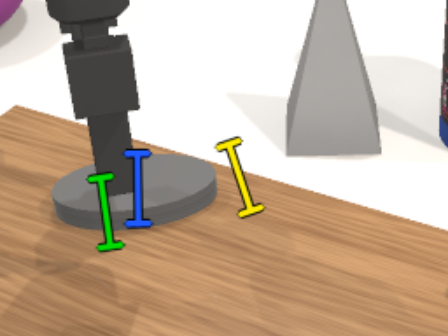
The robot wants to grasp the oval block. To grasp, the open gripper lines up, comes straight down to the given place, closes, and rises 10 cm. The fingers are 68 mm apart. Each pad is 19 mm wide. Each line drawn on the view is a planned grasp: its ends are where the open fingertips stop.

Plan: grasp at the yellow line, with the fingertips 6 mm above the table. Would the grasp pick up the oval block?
No
